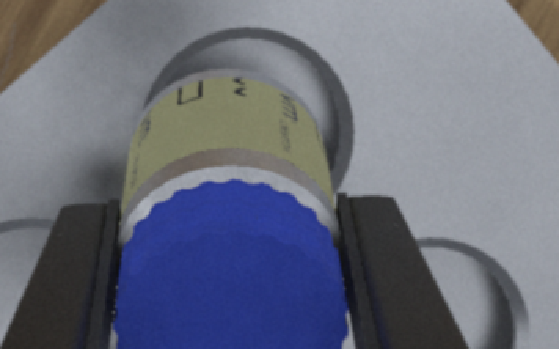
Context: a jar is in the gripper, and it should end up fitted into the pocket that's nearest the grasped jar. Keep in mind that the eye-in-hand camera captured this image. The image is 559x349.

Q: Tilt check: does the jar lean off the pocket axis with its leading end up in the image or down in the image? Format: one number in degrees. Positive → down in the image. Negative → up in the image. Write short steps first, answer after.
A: Leading end at (226, 150)
30 mm back along its center line: (229, 256)
If it were straight, that would be at (242, 180)
The difference has a component of 78.9 px down in the image
At about 7.17 px/mm, that's 78.9 / 7.17 = 11.0 mm
Its tail end leans asin(11.0 / 30) = 22° that way, so its leading end points up in the image
Answer: -22

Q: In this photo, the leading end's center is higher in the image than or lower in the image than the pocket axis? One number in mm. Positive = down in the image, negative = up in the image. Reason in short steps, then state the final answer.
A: Leading end at (226, 150), pocket at (248, 135)
Gap along the axis ≈ 5.2 mm
Pushed straight in, it lands at (224, 145)
Its miss has a component of 10.6 px down in the image
Scale that way ≈ 5.89 px/mm
Offset = 10.6 / 5.89 = 1.8 mm
Answer: 1.8
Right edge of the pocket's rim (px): (342, 133)
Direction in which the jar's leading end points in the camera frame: [-0.03, -0.45, 0.89]
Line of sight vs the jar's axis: 30 degrees
